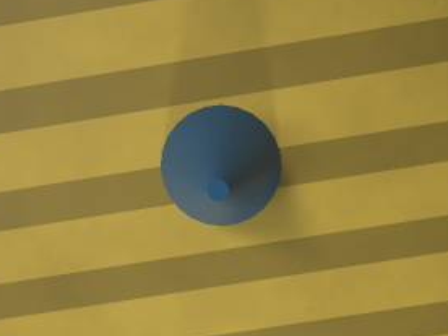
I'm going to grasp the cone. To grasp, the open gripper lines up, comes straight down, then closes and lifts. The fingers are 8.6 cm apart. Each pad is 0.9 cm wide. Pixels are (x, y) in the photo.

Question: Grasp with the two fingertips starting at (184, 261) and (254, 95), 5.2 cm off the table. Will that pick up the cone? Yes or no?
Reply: Yes
